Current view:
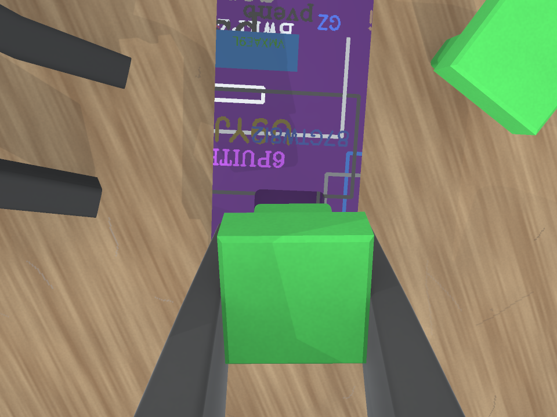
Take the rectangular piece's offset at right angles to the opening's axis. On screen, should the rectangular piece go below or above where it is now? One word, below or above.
above
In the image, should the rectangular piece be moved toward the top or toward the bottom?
Top
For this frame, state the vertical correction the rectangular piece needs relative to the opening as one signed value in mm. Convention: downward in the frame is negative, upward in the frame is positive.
+1 mm
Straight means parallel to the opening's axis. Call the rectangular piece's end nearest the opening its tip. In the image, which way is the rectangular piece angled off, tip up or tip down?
Tip up
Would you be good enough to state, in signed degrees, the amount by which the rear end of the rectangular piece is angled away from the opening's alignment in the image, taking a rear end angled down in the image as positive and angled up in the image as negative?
+11°
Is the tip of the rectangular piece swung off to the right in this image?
Yes.
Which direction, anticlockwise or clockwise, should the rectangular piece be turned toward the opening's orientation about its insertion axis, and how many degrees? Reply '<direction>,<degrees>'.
clockwise,4
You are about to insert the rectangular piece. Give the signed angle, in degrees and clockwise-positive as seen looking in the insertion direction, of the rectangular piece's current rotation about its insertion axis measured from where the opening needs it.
-4°
